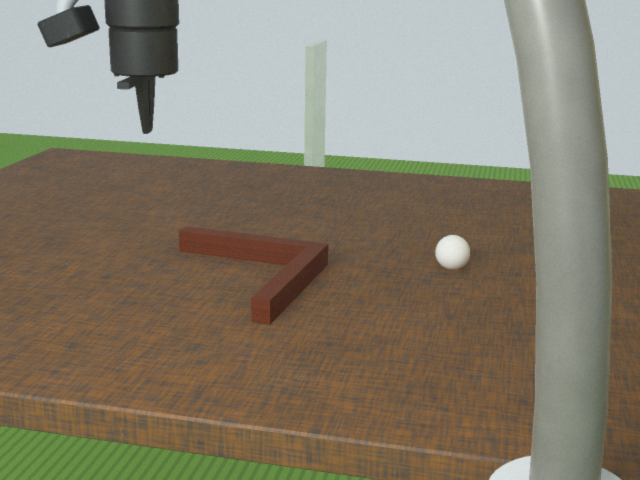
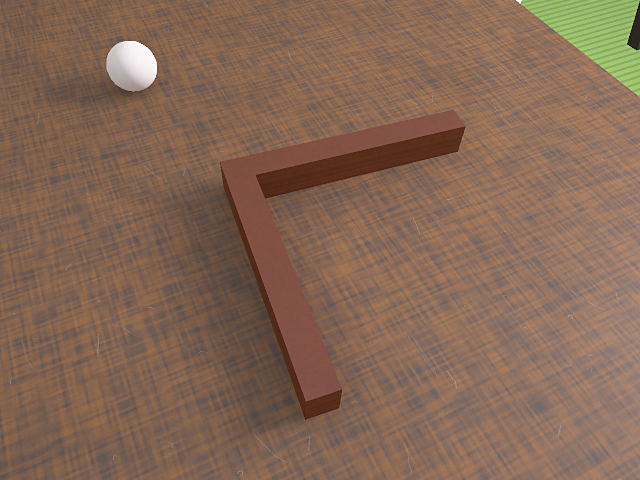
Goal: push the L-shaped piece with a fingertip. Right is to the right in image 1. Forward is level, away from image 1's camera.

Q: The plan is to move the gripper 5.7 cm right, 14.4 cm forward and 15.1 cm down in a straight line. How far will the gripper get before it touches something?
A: About 19.7 cm
